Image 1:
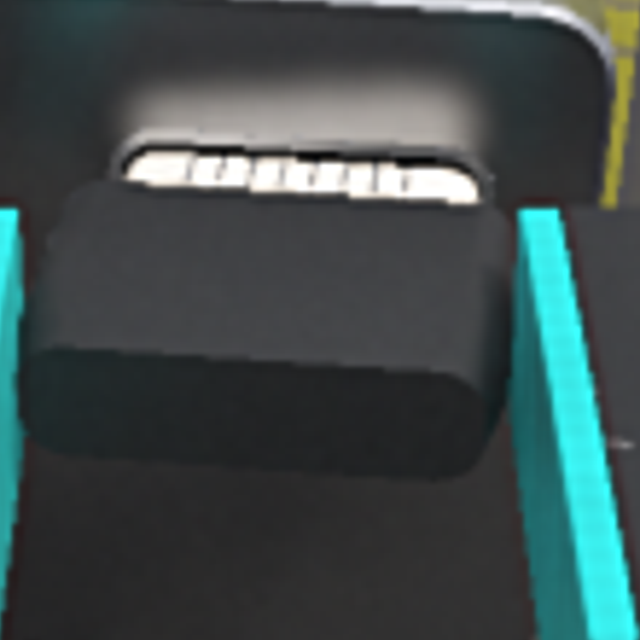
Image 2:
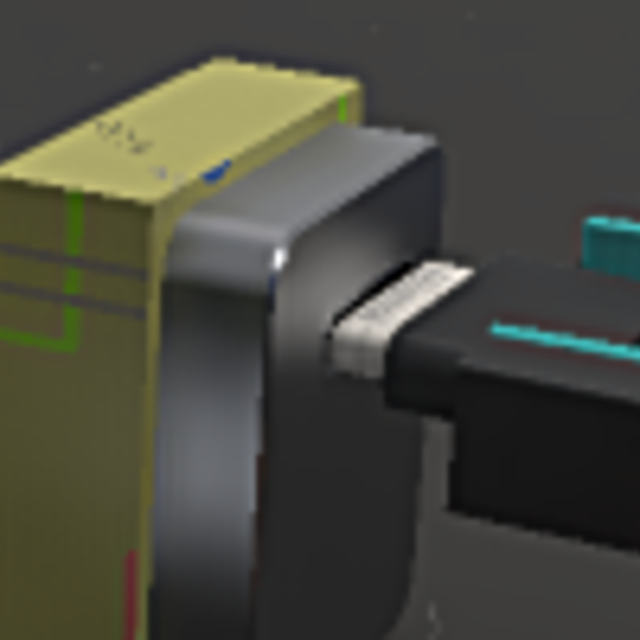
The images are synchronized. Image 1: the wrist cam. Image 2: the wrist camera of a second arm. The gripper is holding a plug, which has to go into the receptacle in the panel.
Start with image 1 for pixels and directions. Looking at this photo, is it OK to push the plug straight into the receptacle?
No. Tilt the plug's tail end 5° right, pivoting on its leading end. Turn it 3° clockwise, as seen from its tail end. Then slide it straight in.

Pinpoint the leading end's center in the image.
[301, 191]

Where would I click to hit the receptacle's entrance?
[300, 184]

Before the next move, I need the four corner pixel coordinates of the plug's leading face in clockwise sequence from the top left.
[127, 150], [477, 170], [474, 233], [129, 213]

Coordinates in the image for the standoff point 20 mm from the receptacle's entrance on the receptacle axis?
[294, 338]

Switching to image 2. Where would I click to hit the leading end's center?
[382, 313]

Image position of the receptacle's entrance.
[370, 312]

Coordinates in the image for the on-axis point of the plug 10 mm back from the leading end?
[471, 333]

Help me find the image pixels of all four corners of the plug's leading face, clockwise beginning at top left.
[328, 327], [433, 256], [431, 300], [327, 374]

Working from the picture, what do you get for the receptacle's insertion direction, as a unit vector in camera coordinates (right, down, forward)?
[-0.92, -0.20, 0.32]

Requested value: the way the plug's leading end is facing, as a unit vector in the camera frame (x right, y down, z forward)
[-0.89, -0.23, 0.40]

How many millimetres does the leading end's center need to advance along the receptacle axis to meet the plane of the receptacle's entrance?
1.2 mm

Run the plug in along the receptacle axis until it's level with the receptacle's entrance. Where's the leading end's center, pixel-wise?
[370, 311]

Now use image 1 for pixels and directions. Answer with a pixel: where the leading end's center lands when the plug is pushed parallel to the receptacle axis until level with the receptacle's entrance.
[301, 183]
